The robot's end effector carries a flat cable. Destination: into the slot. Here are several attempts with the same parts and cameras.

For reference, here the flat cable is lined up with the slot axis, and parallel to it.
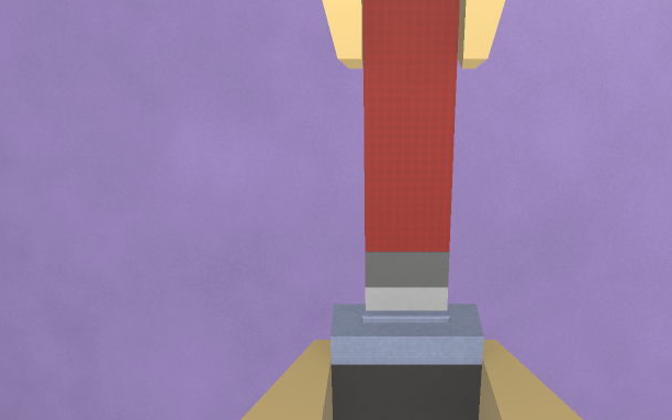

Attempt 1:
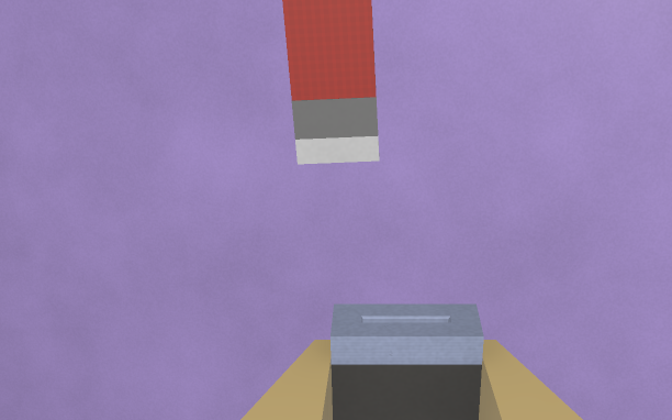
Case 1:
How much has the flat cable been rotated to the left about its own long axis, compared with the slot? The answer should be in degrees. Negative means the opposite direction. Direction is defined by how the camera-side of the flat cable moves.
+1
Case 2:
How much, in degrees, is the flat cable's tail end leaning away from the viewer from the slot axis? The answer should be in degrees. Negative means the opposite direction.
0
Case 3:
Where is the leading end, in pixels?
(338, 161)
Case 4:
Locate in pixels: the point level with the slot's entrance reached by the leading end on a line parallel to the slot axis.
(341, 292)

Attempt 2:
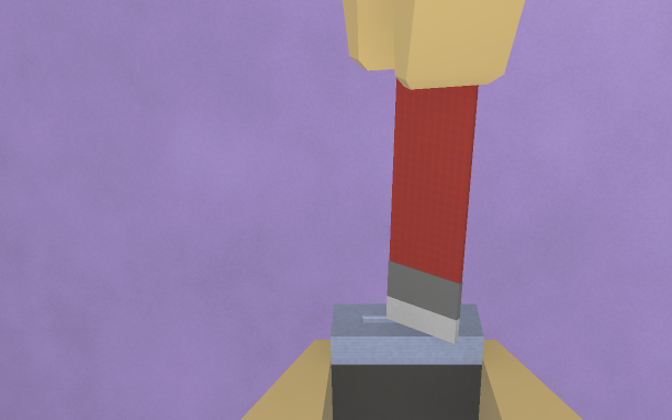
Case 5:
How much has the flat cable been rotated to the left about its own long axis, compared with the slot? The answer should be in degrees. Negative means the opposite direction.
+38
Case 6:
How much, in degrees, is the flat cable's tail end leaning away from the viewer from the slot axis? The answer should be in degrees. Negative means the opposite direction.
0
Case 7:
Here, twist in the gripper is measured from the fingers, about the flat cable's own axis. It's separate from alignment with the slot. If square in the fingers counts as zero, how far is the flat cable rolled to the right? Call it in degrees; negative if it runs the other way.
+27
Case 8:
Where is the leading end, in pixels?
(421, 329)
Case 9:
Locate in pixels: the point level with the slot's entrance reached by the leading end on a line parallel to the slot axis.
(421, 331)

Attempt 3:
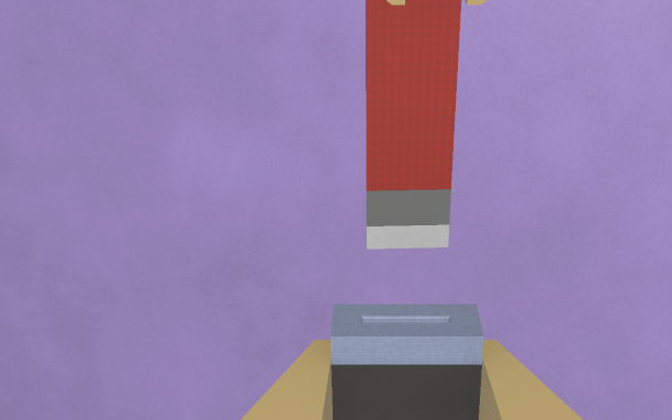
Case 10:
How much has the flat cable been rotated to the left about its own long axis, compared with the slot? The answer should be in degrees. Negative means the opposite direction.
-3
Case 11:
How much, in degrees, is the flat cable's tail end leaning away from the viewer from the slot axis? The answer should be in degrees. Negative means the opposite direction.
-6
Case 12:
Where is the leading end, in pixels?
(407, 246)
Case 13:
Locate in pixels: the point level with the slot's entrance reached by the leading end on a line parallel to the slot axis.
(406, 306)

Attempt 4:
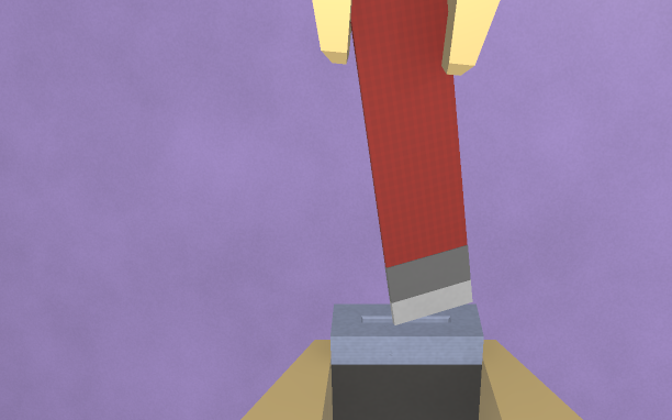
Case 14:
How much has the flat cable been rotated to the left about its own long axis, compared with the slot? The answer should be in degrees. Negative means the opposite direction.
-19
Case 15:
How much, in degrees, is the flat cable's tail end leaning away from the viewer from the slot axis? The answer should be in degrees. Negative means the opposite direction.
-6
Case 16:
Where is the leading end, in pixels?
(433, 312)
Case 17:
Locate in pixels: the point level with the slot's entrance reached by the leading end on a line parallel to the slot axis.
(432, 331)

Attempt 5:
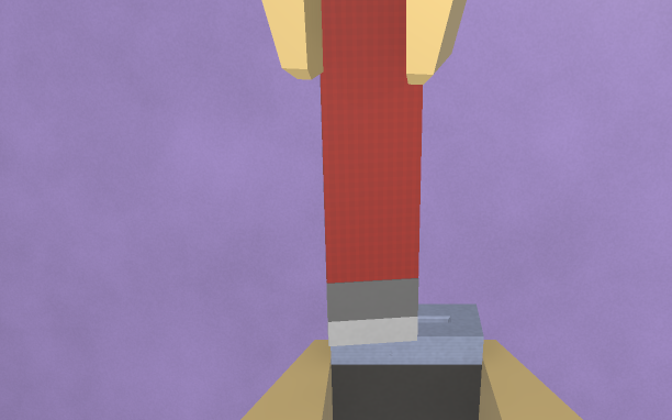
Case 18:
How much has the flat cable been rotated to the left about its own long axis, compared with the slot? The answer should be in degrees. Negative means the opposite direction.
-8
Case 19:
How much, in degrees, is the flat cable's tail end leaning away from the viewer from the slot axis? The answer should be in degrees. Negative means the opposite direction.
0
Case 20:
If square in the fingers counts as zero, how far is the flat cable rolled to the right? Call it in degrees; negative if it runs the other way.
+21
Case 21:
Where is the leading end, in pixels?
(372, 342)
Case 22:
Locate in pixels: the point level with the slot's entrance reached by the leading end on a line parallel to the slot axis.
(373, 357)
